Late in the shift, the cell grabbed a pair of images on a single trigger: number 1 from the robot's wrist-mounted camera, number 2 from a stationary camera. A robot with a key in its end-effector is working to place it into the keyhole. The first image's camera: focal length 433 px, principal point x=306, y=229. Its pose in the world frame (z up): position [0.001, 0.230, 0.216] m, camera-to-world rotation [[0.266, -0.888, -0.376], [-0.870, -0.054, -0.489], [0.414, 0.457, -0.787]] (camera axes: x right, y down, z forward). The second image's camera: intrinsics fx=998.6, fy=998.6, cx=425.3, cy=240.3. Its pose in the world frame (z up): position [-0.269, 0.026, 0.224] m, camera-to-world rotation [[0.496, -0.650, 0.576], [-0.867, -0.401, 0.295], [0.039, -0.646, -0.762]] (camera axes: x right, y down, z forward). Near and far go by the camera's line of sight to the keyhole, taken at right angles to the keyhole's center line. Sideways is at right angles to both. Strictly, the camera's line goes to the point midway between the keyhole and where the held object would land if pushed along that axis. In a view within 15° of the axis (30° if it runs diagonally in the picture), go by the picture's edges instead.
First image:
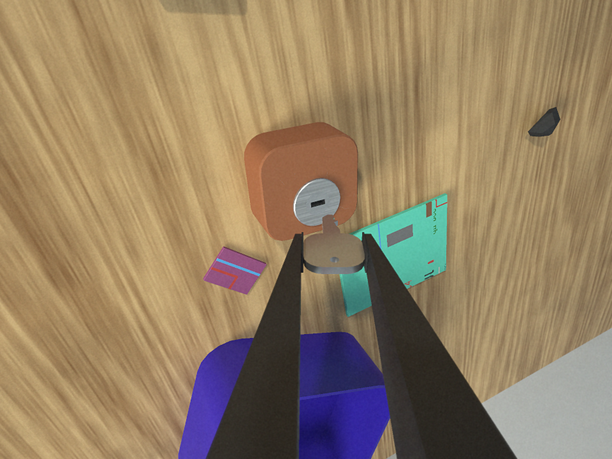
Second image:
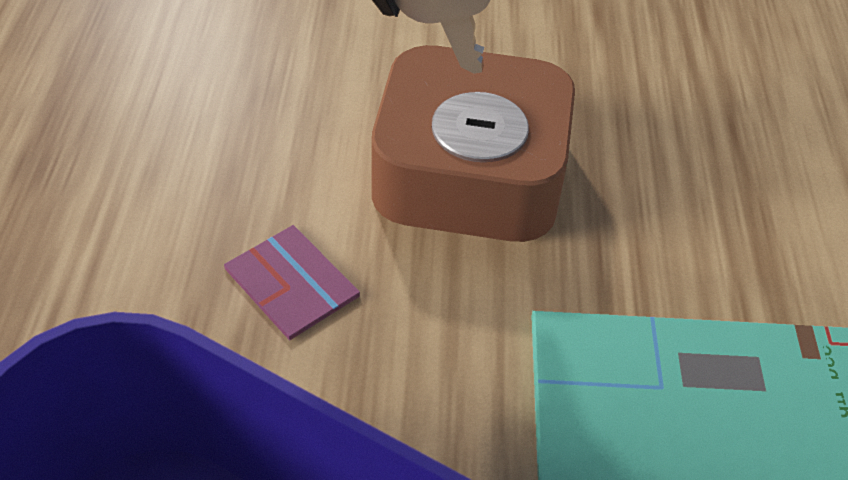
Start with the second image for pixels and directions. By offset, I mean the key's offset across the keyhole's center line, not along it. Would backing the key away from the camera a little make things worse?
Yes
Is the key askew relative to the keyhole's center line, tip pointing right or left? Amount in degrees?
24° right
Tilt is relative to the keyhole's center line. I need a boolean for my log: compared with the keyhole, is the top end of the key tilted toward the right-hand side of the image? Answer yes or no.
no
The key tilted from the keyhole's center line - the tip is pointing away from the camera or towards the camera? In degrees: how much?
2° towards
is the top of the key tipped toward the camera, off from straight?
no
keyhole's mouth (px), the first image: x=317, y=203
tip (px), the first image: x=329, y=216
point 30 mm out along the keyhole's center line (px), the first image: x=344, y=228
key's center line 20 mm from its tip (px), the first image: x=331, y=238
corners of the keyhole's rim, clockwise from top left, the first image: x=310, y=202, x=324, y=198, x=325, y=203, x=311, y=207
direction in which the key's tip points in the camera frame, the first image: [0.00, -0.52, 0.85]
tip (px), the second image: x=478, y=69
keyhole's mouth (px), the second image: x=480, y=123
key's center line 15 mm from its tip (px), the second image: x=459, y=26
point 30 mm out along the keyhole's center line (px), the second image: x=489, y=40
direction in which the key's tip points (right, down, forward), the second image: [0.37, 0.65, 0.66]
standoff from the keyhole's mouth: 18.4 mm
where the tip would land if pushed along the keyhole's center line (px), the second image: x=473, y=119
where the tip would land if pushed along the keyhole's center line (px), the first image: x=314, y=201
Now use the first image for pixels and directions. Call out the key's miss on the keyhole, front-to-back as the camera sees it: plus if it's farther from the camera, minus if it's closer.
-2.4 mm
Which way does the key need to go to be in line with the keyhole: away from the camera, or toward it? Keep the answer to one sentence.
It needs to go away from the camera.
